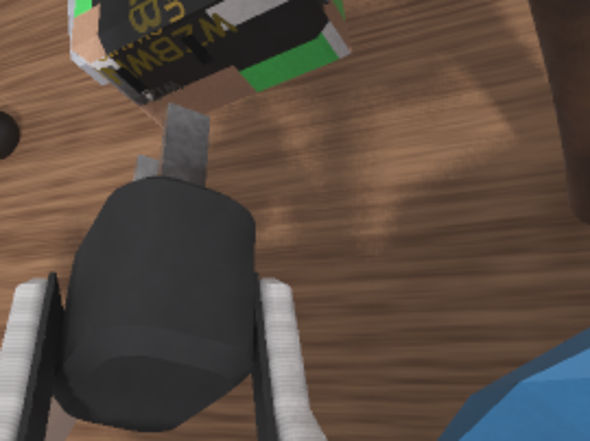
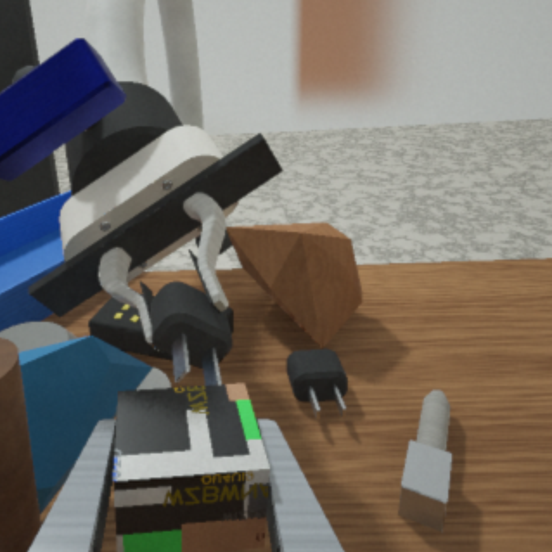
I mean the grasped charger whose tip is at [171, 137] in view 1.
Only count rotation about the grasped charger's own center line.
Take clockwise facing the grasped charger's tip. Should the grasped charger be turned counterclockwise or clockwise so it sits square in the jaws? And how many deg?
23° clockwise
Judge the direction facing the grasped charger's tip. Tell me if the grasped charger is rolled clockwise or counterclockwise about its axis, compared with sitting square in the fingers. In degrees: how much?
23° counterclockwise
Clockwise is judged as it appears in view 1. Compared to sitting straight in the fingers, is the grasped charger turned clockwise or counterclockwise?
clockwise
